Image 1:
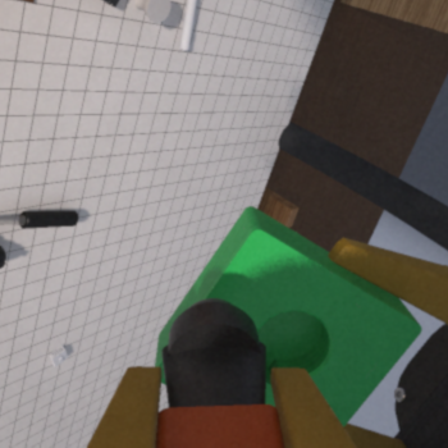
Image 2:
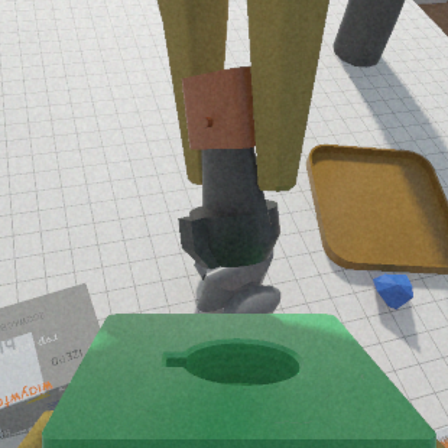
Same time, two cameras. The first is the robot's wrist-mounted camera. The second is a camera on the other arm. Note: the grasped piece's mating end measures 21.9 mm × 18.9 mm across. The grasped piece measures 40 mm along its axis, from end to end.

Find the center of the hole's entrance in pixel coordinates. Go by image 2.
(241, 359)
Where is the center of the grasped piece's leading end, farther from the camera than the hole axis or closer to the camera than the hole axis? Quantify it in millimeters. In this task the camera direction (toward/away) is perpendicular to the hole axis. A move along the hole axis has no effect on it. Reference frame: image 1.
Closer, 18.8 mm
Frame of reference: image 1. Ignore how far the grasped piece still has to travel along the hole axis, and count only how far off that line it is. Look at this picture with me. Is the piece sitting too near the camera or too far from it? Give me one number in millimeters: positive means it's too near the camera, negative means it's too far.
+18.8 mm
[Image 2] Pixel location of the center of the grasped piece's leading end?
(238, 257)
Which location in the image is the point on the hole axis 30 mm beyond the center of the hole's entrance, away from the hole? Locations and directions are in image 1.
(323, 446)
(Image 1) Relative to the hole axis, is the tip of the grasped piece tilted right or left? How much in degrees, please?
Right, 1.3°
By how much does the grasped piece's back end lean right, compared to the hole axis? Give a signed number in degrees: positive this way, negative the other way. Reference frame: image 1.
-1.3
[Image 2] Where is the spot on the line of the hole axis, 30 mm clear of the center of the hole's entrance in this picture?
(241, 180)
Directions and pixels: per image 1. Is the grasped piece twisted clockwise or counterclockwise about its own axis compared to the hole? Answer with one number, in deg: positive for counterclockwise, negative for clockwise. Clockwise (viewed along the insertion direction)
33.9
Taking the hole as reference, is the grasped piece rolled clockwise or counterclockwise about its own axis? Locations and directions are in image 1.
Counterclockwise
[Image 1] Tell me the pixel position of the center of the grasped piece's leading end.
(212, 322)
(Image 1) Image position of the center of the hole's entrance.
(292, 346)
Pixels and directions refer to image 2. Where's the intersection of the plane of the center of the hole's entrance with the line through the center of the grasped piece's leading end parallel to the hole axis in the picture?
(238, 314)
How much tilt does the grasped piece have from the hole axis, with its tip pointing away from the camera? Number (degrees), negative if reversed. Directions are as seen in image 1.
-8.0
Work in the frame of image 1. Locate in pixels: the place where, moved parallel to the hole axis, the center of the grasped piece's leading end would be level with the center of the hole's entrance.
(210, 293)
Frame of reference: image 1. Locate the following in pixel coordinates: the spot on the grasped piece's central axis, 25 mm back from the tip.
(218, 425)
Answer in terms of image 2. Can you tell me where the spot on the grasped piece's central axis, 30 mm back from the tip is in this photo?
(223, 119)
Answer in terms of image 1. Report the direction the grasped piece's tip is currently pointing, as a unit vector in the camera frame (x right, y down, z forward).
[-0.02, -0.35, 0.94]
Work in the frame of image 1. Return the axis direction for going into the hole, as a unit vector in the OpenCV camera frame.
[-0.01, -0.22, 0.98]
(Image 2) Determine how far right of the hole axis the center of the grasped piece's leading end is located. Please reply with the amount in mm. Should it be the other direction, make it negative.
-0.5
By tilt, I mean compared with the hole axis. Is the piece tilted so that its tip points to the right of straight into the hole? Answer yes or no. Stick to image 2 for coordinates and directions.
yes
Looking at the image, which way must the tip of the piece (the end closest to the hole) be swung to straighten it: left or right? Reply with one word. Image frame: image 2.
left
